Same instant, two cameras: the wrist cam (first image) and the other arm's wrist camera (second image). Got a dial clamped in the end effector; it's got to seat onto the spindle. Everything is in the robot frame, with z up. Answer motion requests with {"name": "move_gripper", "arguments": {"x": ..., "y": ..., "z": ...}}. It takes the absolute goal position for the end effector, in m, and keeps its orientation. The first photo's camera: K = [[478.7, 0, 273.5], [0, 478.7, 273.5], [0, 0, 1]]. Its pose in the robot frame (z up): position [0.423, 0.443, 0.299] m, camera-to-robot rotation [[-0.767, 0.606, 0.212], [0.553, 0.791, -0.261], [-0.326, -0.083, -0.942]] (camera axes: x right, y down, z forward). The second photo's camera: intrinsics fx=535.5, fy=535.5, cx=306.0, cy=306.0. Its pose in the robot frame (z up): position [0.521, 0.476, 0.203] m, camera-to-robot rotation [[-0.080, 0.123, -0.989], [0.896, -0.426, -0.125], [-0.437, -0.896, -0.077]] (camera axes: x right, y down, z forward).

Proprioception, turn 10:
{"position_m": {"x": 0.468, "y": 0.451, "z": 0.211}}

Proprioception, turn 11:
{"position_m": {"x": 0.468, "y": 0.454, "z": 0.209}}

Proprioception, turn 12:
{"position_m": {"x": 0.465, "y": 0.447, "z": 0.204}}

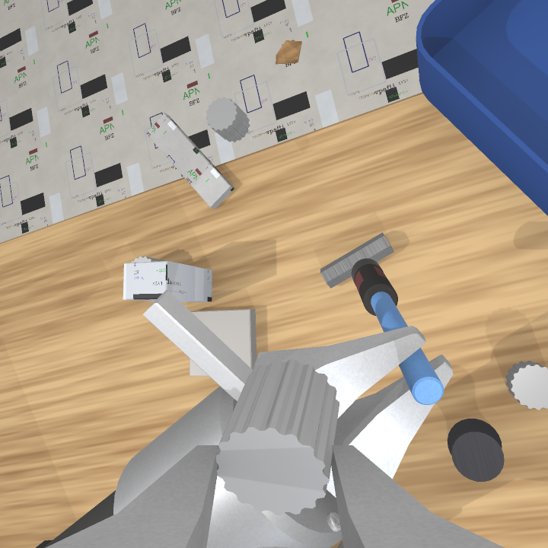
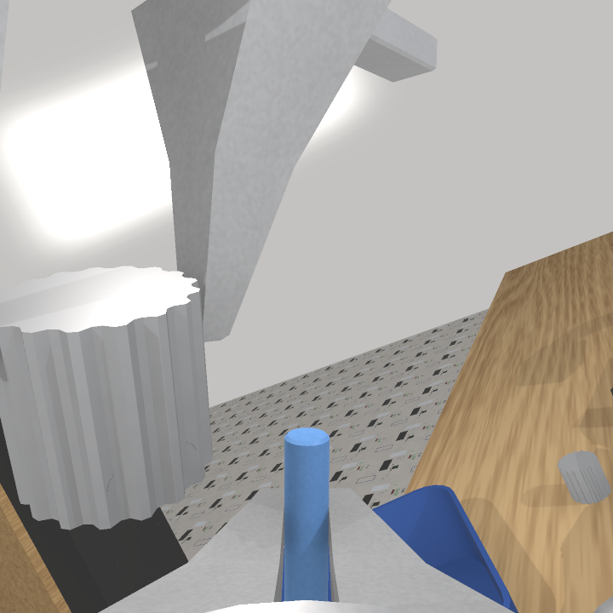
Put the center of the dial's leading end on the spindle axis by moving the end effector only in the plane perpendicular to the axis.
{"name": "move_gripper", "arguments": {"x": 0.440, "y": 0.466, "z": 0.195}}

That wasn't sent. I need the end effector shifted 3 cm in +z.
{"name": "move_gripper", "arguments": {"x": 0.465, "y": 0.447, "z": 0.234}}
